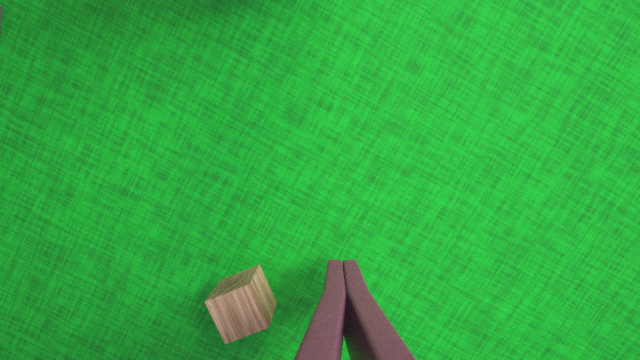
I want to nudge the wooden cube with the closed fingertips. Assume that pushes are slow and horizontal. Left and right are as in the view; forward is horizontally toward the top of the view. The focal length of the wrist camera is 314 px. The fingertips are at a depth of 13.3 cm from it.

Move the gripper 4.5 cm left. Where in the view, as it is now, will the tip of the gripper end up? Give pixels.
(235, 281)

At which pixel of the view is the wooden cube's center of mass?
(243, 301)

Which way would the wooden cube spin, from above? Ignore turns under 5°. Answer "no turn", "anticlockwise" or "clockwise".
anticlockwise
